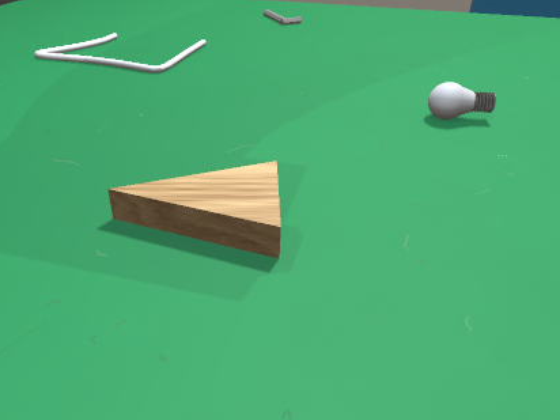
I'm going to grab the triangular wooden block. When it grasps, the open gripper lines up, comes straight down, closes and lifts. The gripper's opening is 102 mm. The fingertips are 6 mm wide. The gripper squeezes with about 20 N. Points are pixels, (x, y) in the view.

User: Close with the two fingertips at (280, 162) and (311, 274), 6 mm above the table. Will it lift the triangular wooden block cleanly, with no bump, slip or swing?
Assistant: No
